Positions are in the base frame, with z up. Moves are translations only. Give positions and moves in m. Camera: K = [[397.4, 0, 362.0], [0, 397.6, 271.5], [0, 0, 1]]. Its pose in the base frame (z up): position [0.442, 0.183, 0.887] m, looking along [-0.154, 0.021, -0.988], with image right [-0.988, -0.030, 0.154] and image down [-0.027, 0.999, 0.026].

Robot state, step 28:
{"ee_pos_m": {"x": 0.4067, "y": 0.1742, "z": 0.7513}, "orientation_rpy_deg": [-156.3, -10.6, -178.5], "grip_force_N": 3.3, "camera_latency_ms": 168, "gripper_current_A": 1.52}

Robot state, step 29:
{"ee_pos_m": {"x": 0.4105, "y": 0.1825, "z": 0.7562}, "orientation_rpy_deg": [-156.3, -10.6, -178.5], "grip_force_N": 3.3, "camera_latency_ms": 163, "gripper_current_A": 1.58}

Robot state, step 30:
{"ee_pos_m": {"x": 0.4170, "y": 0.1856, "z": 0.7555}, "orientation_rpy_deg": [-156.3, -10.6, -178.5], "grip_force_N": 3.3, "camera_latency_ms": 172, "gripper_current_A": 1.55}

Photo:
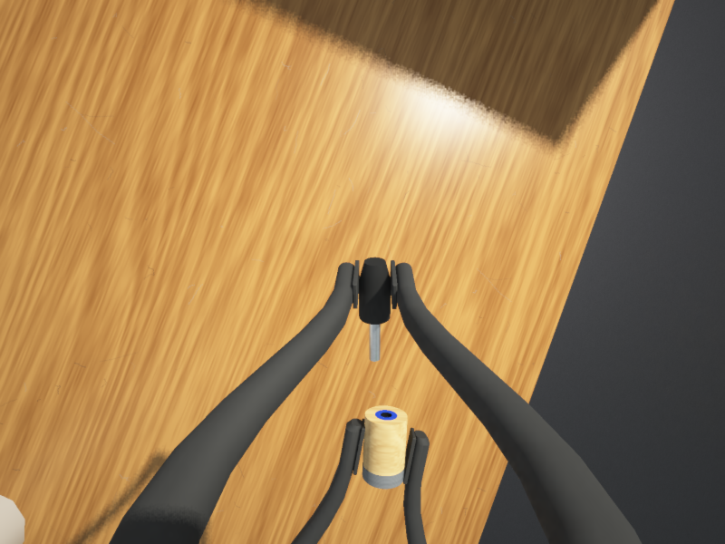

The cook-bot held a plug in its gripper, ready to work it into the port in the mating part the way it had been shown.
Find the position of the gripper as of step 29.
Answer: {"x": 0.4105, "y": 0.1825, "z": 0.7562}
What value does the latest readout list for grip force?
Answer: 3.3 N
